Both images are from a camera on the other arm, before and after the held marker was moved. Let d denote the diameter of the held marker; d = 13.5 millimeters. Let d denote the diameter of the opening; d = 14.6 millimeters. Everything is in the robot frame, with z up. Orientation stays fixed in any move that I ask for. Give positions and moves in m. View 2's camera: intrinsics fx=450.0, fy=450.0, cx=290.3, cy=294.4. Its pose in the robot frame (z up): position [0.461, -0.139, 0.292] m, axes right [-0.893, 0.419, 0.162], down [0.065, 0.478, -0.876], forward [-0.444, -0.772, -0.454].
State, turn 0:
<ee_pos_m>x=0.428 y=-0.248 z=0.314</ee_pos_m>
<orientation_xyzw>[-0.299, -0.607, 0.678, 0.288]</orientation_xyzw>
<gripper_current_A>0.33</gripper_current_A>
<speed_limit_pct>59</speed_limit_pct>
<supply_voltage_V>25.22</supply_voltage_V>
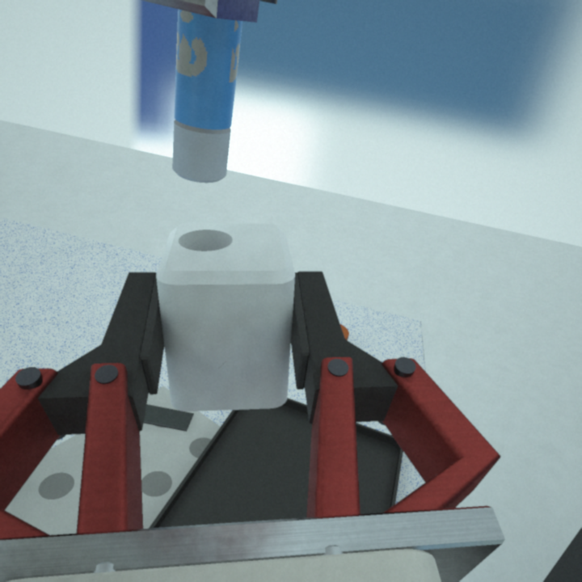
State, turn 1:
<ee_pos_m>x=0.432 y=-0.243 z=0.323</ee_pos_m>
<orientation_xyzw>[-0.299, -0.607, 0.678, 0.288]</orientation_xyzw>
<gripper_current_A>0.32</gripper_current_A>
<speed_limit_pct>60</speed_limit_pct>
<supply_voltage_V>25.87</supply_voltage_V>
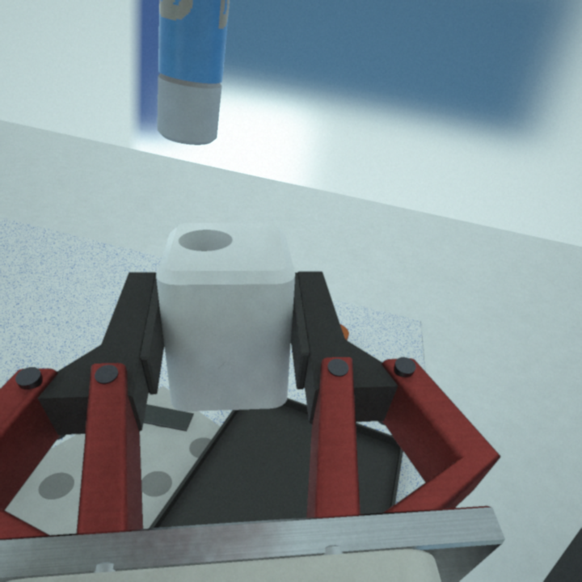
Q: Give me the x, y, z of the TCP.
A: x=0.432 y=-0.243 z=0.323

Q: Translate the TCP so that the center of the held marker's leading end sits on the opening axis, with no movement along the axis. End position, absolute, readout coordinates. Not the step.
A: x=0.428 y=-0.247 z=0.324

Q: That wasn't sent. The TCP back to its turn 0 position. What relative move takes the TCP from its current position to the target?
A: x=-0.004 y=-0.005 z=-0.009
